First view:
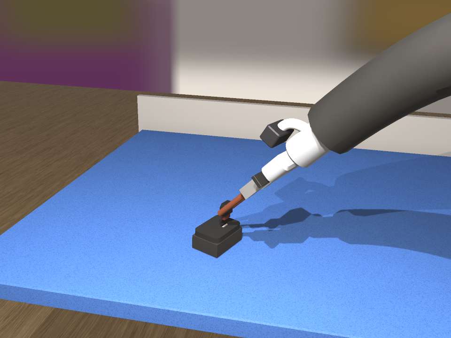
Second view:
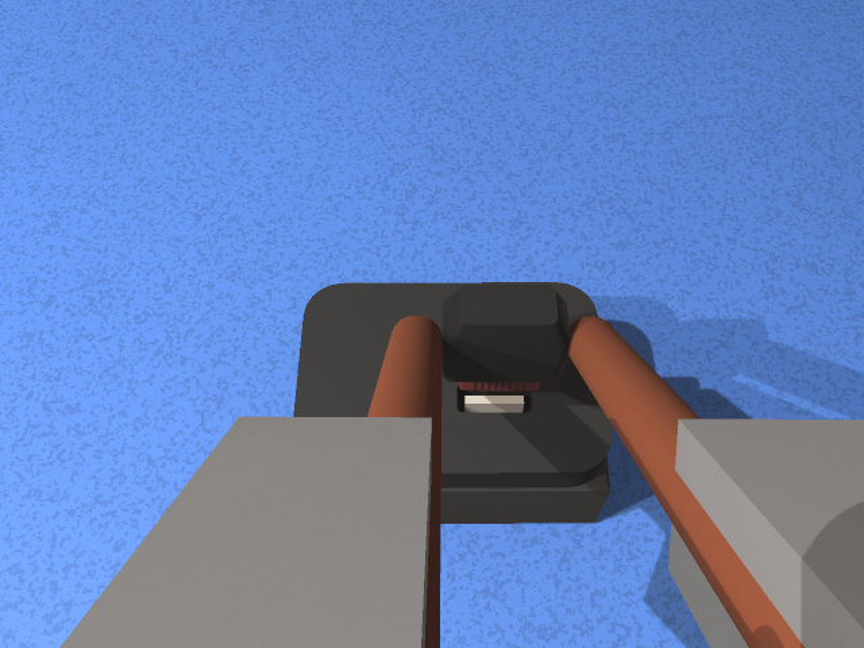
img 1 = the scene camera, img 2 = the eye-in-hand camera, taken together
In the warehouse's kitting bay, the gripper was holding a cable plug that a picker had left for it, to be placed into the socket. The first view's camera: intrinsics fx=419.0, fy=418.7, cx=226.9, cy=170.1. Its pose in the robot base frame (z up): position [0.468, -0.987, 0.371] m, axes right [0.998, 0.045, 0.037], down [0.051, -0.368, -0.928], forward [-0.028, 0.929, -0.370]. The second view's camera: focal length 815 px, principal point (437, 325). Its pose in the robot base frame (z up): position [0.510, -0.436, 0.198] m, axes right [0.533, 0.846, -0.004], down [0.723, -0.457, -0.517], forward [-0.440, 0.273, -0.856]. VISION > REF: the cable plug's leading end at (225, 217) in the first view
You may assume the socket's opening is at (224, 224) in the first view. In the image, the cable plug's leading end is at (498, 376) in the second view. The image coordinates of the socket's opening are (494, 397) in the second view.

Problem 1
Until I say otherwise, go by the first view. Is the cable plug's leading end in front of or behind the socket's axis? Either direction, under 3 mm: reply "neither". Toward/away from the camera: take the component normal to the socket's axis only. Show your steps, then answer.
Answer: The first view: leading end at (225, 217), socket at (224, 224)
The second view: leading end at (498, 376), socket at (494, 397)
Let g be the gap along the axis, d the offset away from the first view's camera, and s the offset to the right in the first view
s ≈ 1.3 mm
In the first view it looks 11.1 mm out along the axis: 0.87 g + 0.49 d = 11.1
In the second view it looks 0.2 mm across the axis (right is positive): 0.74 d + 0.68 s = 0.2
Solving: g = 13.3 mm, d = -0.9 mm
=> neither

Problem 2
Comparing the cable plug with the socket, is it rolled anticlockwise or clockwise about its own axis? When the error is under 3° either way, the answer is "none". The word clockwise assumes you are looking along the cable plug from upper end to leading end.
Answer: none

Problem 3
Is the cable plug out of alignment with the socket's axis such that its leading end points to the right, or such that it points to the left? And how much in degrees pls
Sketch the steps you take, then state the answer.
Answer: Leading end at (225, 217)
20 mm back along its center line: (226, 206)
If it were straight, that would be at (226, 206)
The difference has a component of 0.0 px to the left
At about 0.62 px/mm, that's 0.0 / 0.62 = 0.0 mm
Its upper end leans asin(0.0 / 20) = 0° that way
=> 0°

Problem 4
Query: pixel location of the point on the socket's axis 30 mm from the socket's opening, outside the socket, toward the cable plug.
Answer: (225, 208)

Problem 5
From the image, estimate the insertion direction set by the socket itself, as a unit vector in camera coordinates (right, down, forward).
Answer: [-0.04, 0.93, 0.37]

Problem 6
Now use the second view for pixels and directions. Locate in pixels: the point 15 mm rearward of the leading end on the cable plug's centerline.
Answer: (503, 340)

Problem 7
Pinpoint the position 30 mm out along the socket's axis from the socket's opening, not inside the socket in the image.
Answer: (503, 328)

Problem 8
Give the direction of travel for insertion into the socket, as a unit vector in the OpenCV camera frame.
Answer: [0.00, 0.52, 0.86]

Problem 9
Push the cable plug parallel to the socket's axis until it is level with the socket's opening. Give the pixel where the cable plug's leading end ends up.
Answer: (494, 404)

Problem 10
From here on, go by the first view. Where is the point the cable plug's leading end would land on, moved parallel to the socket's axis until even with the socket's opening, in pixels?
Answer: (225, 225)

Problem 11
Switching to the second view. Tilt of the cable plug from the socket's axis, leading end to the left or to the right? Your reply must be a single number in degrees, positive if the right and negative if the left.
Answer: 0

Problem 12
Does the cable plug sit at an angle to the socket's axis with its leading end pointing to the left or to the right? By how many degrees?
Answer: 0°
